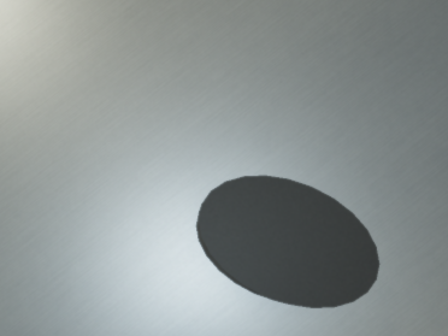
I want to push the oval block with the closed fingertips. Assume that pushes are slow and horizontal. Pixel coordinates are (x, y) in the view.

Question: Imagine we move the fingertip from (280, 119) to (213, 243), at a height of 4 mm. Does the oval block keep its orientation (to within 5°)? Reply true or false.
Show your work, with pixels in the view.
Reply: In the view, it goes mostly down.
The center of mass is at (281, 243). Projected to the push's height, it's at (277, 244).
The push's line passes left of the center of mass.
Pushing down, left of the center of mass, turns it counterclockwise.
Answer: false
